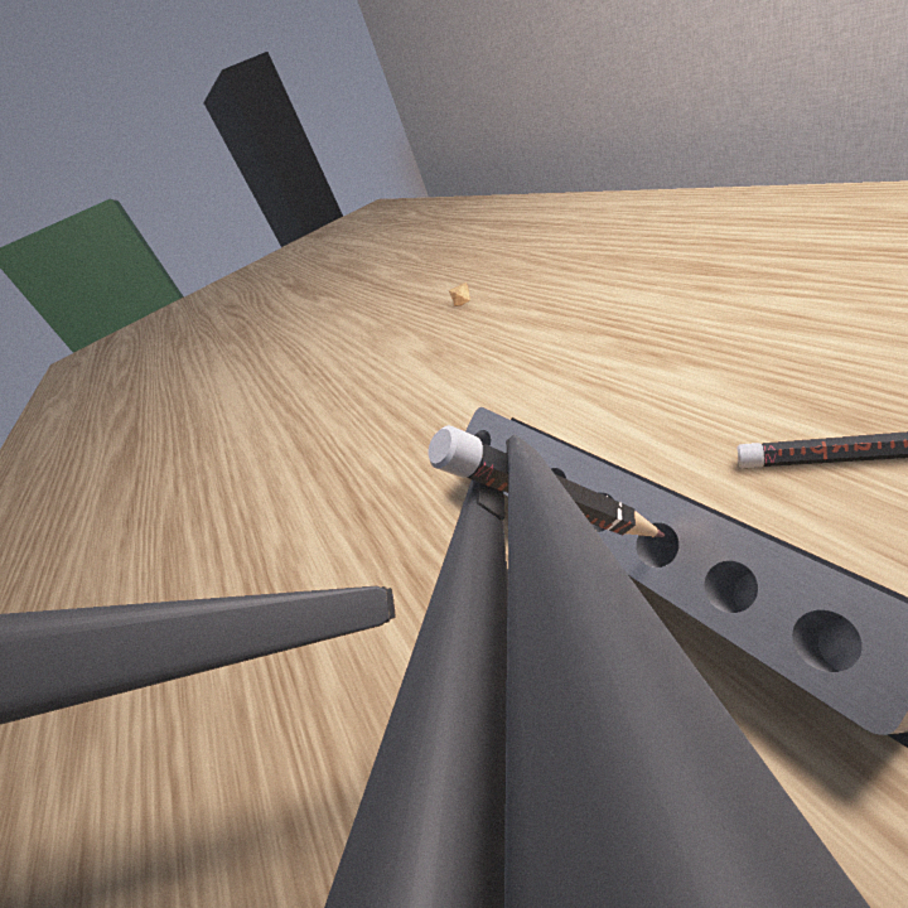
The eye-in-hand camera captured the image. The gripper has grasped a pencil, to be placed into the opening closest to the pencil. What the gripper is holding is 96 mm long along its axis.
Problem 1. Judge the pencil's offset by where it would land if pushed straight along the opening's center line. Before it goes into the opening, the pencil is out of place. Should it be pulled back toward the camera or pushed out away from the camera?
Pushed out

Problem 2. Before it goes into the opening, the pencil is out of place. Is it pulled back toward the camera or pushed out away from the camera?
Pulled back

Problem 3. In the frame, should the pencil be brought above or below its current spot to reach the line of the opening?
Below

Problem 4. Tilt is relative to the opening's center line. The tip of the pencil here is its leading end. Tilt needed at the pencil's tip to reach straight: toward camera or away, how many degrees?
Away, 3°
